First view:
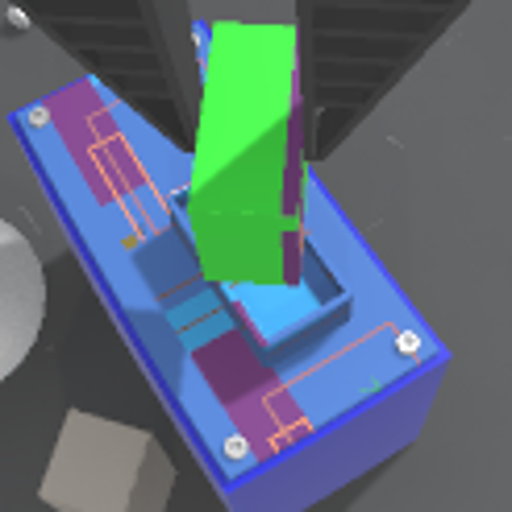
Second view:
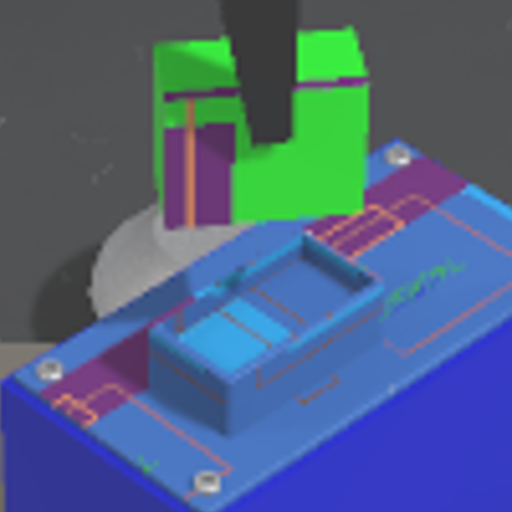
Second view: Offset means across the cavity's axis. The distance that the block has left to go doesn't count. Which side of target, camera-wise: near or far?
Near.
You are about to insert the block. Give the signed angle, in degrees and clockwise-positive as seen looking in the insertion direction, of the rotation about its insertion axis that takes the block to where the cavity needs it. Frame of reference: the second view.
-36°
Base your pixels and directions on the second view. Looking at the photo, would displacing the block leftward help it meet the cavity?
No
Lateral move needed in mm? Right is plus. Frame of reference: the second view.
2.3 mm
